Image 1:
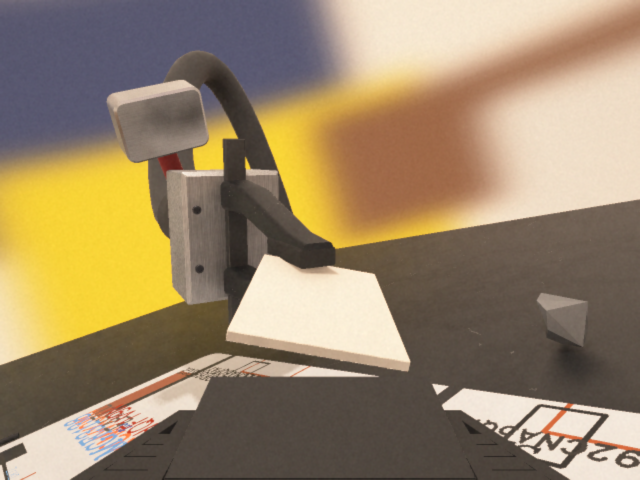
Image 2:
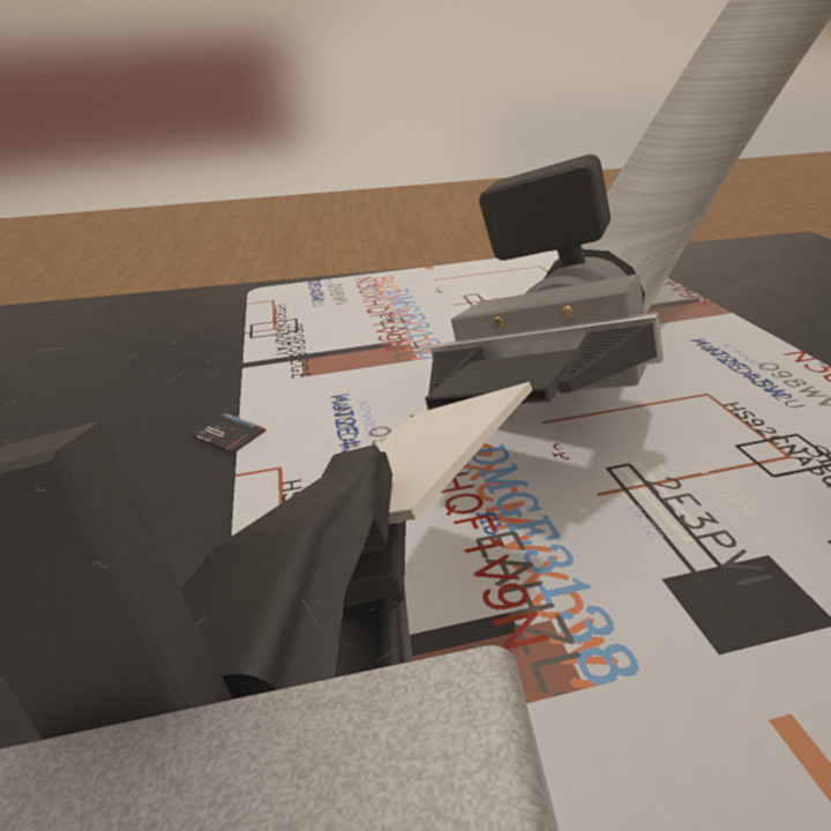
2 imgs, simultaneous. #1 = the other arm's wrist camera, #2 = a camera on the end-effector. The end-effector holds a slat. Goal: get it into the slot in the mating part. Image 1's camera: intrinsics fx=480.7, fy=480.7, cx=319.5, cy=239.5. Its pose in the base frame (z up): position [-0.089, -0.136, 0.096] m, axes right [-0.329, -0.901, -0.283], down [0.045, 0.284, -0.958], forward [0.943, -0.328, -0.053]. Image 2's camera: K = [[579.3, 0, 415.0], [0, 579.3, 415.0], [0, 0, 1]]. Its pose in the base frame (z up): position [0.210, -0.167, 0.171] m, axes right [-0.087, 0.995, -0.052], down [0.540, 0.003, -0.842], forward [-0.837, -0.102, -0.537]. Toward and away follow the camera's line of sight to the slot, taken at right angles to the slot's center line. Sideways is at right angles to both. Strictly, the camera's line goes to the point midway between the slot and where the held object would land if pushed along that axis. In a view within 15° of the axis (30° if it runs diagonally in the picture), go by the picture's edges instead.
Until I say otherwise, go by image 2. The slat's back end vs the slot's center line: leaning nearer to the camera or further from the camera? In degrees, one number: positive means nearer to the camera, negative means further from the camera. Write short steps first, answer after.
If it were straight, the slat would be seen about 32° from end-on
It's seen about 32° from end-on
Its back end leans 32 - 32 = 0°
=> 0
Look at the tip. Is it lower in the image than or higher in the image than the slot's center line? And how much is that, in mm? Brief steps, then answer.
Tip at [470, 402], slot at [483, 399]
Gap along the axis ≈ 12.2 mm
Pushed straight in, it lands at [482, 391]
Its miss has a component of 6.8 px toward the top of the picture
Scale that way ≈ 2.65 px/mm
Offset = 6.8 / 2.65 = 2.6 mm
=> Higher, 2.6 mm
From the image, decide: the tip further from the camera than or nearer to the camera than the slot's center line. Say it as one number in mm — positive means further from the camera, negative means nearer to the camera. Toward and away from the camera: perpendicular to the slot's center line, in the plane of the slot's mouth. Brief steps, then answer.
Image 2: tip at [470, 402], slot at [483, 399]
Image 1: tip at [318, 351], slot at [319, 387]
Let g be the gap along the axis, d the offset away from image 2's camera, and s the offset downward in image 2
s ≈ -2.6 mm
In image 2 it looks 4.2 mm out along the axis: 0.51 g + 0.86 d + 0.01 s = 4.2
In image 1 it looks 8.8 mm out along the axis: 0.48 g - 0.5 d - 0.72 s = 8.8
Solving: g = 12.1 mm, d = -2.3 mm
=> -2.3
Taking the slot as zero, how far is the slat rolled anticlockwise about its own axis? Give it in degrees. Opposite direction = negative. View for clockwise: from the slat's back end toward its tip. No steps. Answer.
10
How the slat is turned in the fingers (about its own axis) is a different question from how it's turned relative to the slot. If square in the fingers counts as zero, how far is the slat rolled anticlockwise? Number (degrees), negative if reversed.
10
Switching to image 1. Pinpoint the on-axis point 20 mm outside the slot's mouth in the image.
[319, 350]
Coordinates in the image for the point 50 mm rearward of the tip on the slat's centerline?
[318, 292]
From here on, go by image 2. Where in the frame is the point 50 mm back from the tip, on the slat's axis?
[403, 463]
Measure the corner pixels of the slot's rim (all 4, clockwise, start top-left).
[427, 400], [545, 390], [546, 399], [429, 408]
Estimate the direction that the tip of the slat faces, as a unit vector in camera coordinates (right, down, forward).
[0.46, -0.37, 0.80]
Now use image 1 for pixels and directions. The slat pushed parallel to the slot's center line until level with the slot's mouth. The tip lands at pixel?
[318, 373]
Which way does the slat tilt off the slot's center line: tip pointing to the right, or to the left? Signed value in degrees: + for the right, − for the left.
0
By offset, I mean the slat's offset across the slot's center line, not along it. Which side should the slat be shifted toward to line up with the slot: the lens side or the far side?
the far side
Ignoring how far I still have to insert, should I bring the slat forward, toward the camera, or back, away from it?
I should bring it back.
